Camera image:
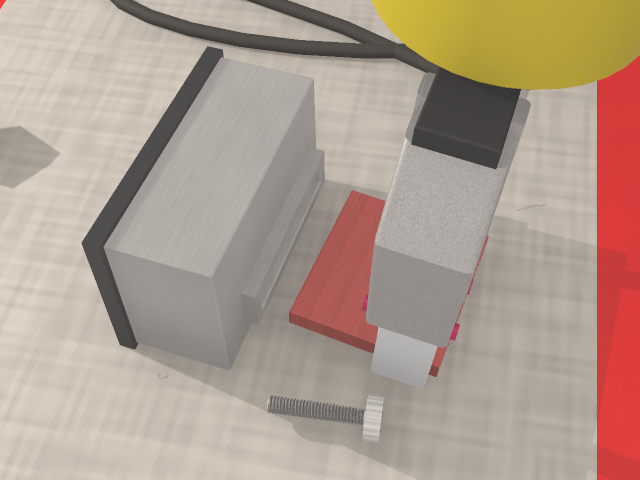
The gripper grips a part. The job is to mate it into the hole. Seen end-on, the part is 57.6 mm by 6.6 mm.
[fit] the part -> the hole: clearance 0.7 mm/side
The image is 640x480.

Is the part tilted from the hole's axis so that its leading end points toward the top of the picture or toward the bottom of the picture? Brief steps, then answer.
Leading end at (321, 253)
50 mm back along its center line: (456, 300)
If it were straight, that would be at (460, 290)
The difference has a component of 11.0 px toward the bottom of the picture
At about 2.93 px/mm, that's 11.0 / 2.93 = 3.8 mm
Its tail end leans asin(3.8 / 50) = 4° that way, so its leading end points toward the top of the picture
Answer: Up
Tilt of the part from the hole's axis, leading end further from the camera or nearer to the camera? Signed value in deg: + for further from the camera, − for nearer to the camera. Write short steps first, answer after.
If it were straight, the part would be seen about 78° from end-on
It's seen about 78° from end-on
Its tail end leans 78 - 78 = 0°
Answer: 0
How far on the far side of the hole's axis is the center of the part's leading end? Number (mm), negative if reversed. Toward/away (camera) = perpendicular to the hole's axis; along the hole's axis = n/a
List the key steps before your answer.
Leading end at (321, 253), hole at (292, 234)
Gap along the axis ≈ 10.5 mm
Pushed straight in, it lands at (293, 245)
Its miss has a component of 3.9 px further from the camera
Scale that way ≈ 0.69 px/mm
Offset = 3.9 / 0.69 = 5.7 mm
Answer: 5.7
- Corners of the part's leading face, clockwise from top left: (351, 189), (350, 201), (289, 322), (288, 311)
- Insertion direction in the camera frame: [-0.94, -0.25, 0.22]
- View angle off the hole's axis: 76°
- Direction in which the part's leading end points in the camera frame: [-0.92, -0.32, 0.21]
